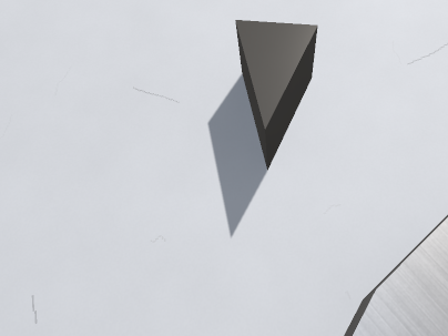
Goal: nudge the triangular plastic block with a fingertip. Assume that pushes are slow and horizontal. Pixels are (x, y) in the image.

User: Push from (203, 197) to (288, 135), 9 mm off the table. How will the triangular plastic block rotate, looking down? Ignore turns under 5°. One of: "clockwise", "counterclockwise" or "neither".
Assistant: counterclockwise
